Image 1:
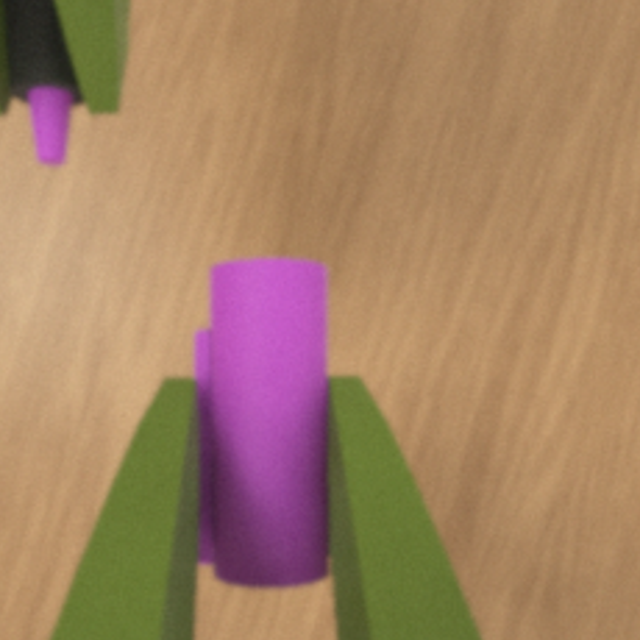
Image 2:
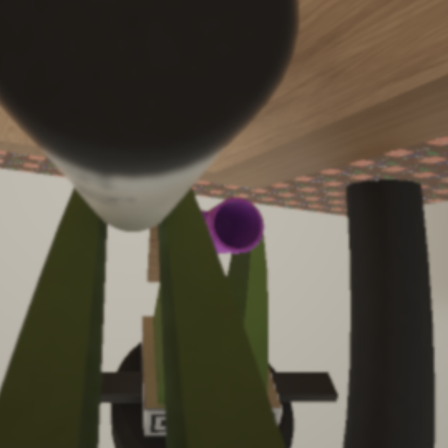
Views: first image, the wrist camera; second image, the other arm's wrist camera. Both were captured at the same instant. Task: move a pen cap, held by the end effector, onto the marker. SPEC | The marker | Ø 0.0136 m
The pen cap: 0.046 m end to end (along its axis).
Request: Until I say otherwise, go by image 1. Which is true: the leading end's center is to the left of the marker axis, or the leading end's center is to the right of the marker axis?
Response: Right
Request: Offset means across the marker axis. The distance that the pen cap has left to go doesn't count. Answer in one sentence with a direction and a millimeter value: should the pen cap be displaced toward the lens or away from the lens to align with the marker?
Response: It should be displaced 9 mm away from the lens.
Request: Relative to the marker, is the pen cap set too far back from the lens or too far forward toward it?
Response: Too far forward toward the lens, 9 mm.
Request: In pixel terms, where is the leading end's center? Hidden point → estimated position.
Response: (268, 267)
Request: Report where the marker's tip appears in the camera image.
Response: (51, 162)
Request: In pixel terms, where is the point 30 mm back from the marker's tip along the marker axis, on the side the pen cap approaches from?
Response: (55, 352)
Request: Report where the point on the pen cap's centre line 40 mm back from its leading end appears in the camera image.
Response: (271, 531)
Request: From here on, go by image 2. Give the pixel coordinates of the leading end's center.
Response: (237, 224)
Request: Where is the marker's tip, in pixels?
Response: (132, 202)
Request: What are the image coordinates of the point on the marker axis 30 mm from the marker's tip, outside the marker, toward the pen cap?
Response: (132, 212)
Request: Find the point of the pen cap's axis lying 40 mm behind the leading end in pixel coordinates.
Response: (214, 232)
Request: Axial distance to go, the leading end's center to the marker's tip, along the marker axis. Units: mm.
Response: 18 mm
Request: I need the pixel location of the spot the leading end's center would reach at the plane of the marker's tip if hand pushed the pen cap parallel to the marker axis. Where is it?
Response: (251, 220)
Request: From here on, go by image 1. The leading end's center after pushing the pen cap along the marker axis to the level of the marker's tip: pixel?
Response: (265, 149)
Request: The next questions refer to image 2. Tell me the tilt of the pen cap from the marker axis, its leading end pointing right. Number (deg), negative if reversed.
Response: +0.6
